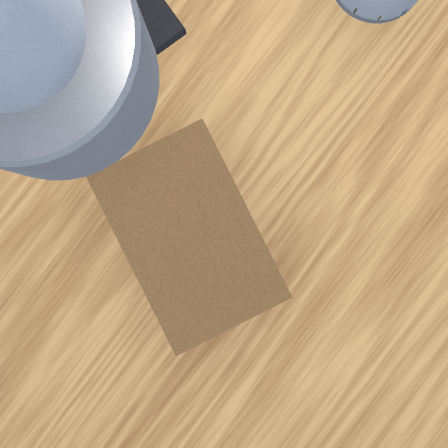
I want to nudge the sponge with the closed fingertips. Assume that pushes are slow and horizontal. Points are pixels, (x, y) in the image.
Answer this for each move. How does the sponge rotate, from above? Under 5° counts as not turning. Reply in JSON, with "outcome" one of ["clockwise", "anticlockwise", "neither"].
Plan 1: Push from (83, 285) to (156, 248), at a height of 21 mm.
{"outcome": "neither"}
